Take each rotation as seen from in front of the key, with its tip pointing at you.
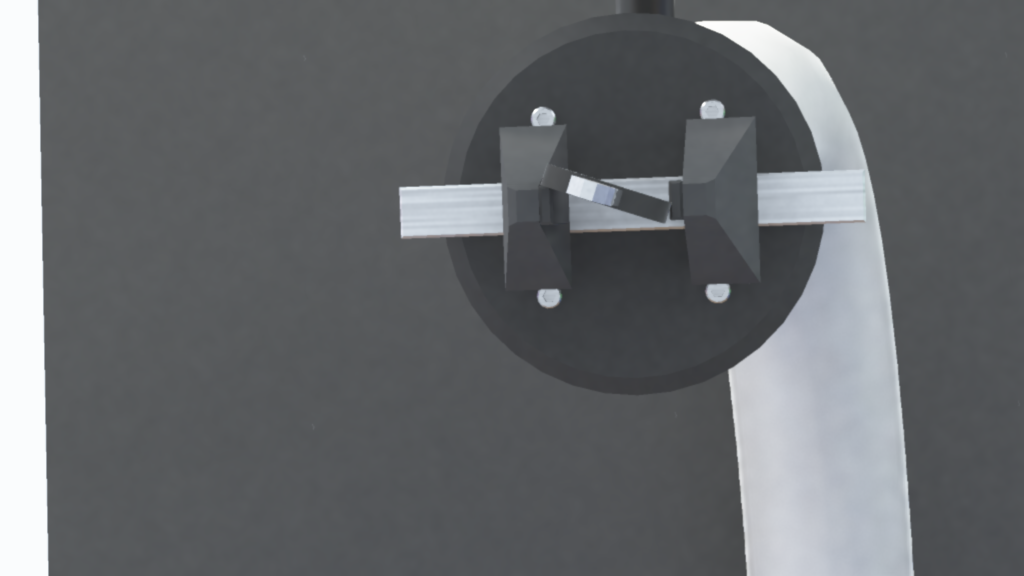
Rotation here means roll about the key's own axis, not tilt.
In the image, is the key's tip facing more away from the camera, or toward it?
toward
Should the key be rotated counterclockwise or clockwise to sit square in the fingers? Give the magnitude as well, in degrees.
counterclockwise, 20°
